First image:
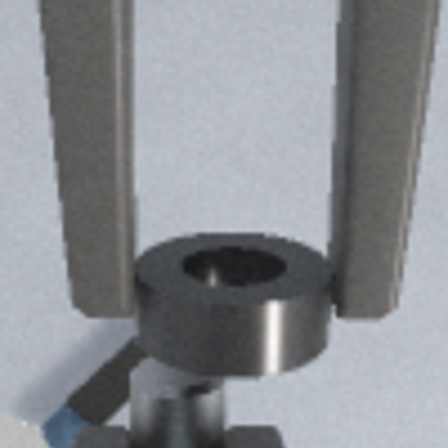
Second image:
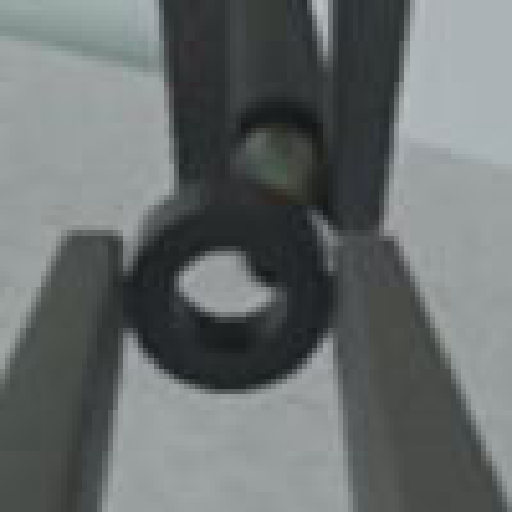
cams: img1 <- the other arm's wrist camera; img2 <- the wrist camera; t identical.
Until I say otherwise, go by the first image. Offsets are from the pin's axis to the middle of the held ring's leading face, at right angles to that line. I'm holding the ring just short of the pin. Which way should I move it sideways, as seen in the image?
Left.

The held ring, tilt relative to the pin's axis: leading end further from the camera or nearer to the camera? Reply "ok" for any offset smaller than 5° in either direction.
ok

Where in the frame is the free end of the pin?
(178, 368)

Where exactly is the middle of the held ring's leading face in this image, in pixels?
(232, 336)

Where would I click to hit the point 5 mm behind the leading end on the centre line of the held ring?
(233, 296)

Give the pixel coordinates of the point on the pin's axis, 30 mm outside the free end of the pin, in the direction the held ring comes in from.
(178, 115)

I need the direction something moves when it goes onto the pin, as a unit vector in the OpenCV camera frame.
[0.00, 0.89, 0.47]

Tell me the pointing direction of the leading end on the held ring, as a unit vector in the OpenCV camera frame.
[0.00, 0.89, 0.47]

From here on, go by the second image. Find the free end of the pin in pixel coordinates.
(284, 253)

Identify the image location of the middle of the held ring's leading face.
(229, 268)

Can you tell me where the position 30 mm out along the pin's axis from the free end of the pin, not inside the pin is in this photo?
(294, 387)

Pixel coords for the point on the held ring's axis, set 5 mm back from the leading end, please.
(229, 288)

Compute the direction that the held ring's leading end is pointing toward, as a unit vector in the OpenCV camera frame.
[0.02, -0.39, 0.92]

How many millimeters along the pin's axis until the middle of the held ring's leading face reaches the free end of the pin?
4.2 mm

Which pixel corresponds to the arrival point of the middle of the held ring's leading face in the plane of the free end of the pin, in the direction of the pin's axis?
(229, 252)

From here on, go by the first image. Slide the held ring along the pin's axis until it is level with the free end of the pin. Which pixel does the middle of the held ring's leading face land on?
(231, 369)

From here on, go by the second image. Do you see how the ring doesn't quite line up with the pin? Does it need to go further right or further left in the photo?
It needs to go further right.

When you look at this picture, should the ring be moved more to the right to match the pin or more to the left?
right
